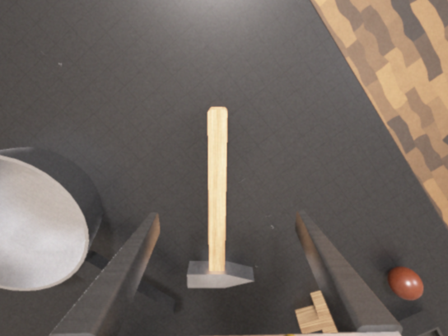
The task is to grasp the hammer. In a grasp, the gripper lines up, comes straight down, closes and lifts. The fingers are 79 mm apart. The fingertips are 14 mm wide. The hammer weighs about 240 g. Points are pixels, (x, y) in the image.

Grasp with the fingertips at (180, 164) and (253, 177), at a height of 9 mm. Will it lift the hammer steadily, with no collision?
No
